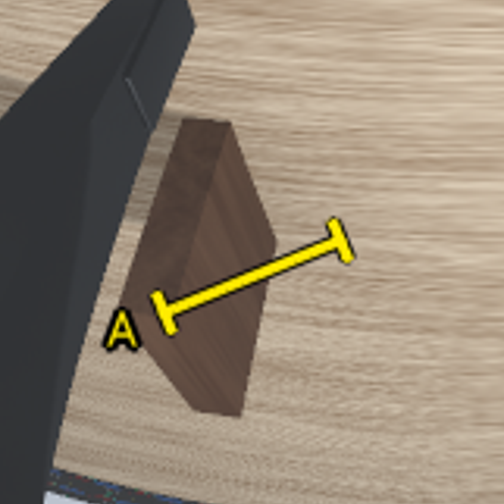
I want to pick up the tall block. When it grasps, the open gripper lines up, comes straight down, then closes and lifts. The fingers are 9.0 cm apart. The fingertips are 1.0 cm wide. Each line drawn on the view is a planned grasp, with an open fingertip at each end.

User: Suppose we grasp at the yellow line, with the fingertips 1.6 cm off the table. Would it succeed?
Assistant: No.
